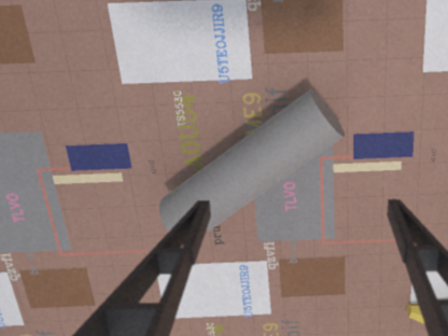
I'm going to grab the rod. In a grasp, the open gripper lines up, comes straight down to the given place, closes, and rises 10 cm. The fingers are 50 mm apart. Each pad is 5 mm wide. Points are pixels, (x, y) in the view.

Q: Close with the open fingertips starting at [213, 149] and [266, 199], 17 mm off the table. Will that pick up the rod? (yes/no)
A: yes
